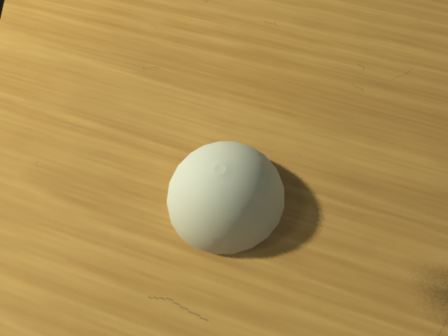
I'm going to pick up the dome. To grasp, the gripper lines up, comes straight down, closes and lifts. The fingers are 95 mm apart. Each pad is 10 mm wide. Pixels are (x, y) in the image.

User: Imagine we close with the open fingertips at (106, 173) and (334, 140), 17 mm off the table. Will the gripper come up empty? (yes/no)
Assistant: yes
